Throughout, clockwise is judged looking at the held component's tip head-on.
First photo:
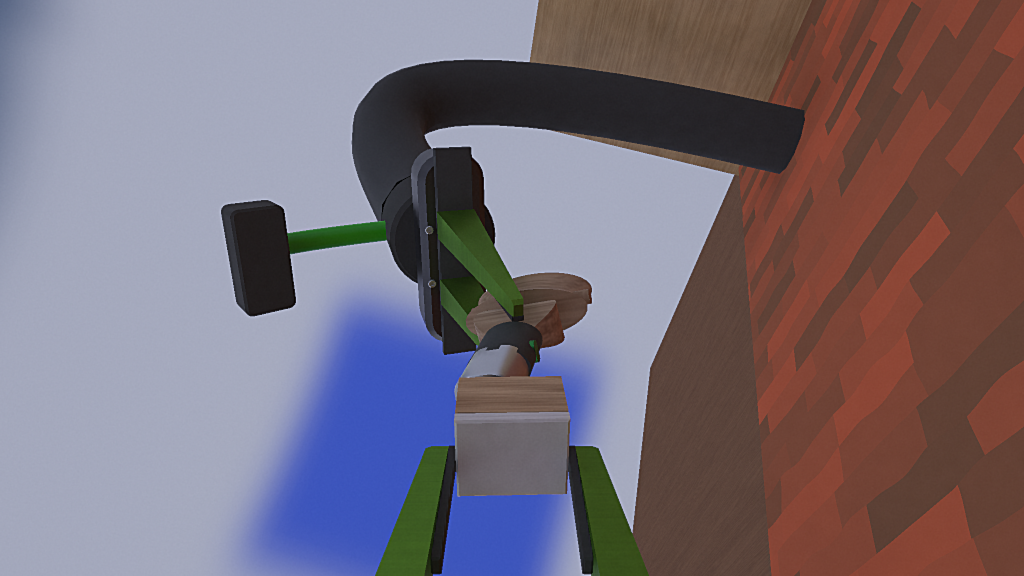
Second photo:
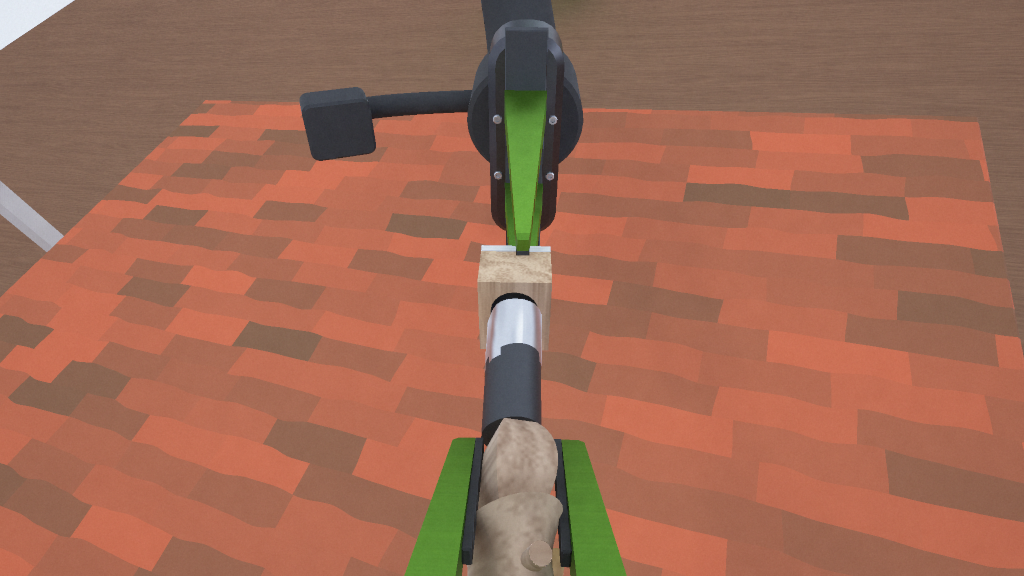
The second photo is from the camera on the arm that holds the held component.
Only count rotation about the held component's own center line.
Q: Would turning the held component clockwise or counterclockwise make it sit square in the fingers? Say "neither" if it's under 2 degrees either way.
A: clockwise
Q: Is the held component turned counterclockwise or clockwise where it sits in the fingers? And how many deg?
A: counterclockwise, 15.0 degrees
